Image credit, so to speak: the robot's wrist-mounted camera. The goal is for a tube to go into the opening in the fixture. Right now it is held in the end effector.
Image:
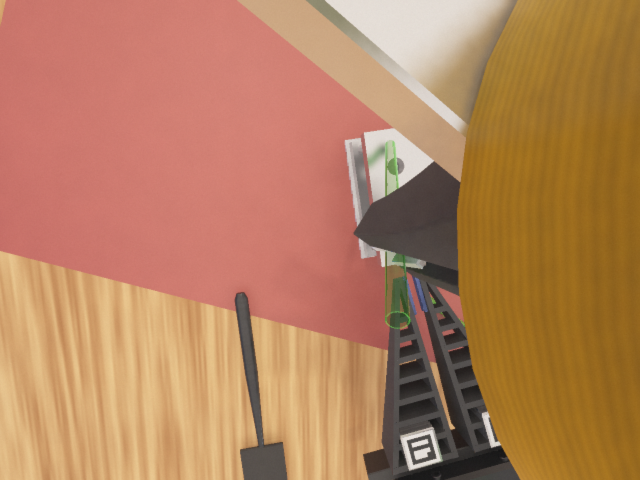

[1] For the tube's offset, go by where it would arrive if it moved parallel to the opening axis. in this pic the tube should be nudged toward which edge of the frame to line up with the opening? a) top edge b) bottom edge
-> b

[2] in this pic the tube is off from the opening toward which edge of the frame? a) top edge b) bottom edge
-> a

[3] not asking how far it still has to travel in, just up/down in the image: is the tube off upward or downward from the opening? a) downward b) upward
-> b

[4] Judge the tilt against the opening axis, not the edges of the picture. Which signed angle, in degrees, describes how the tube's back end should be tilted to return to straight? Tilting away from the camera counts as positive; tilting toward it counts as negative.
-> +24.1°

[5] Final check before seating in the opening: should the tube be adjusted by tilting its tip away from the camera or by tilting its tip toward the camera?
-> It should be adjusted by tilting its tip 24.1° toward the camera.

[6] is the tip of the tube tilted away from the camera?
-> yes

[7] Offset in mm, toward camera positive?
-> 2 mm

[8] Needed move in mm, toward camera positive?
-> -2 mm

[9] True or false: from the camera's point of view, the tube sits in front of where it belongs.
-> True

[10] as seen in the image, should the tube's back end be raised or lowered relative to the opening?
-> it should be raised.
